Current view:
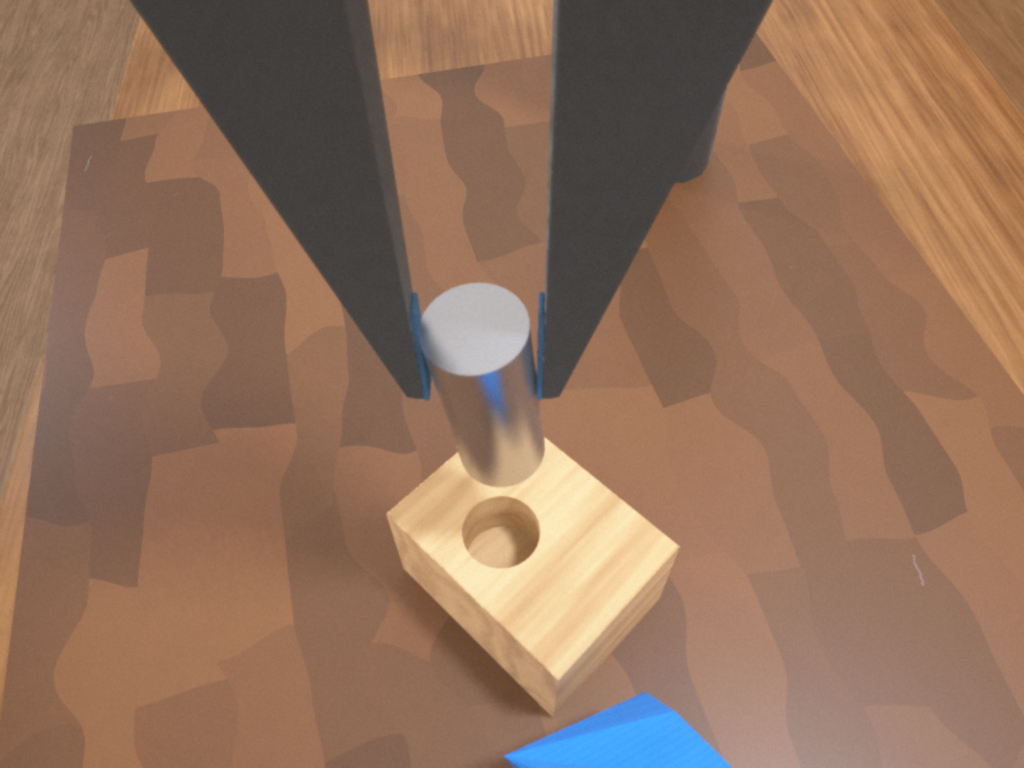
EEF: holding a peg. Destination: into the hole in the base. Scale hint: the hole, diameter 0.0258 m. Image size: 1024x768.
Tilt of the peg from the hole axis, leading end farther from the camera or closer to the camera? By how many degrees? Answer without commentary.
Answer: farther, 5°
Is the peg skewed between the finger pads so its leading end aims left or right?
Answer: right
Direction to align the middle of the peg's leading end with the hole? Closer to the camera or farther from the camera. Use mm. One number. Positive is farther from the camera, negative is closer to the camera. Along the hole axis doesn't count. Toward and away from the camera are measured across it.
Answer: -5.0
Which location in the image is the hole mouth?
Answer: (501, 531)
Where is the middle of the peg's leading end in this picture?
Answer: (502, 447)
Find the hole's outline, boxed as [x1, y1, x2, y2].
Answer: [462, 496, 540, 568]
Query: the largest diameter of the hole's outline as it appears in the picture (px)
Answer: 78 px
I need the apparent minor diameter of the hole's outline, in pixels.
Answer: 72 px
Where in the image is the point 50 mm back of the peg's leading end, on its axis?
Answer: (479, 353)
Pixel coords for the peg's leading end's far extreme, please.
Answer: (500, 409)
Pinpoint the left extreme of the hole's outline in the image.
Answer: (461, 533)
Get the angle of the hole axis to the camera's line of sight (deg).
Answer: 25°
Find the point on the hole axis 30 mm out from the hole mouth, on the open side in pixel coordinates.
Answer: (498, 488)
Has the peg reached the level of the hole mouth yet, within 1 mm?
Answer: no
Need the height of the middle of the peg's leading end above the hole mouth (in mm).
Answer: 45.3 mm
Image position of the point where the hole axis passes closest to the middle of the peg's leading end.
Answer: (497, 463)
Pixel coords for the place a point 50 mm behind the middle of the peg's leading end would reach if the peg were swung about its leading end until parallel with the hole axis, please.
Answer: (497, 338)
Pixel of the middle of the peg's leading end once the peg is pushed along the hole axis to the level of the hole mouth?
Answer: (505, 517)
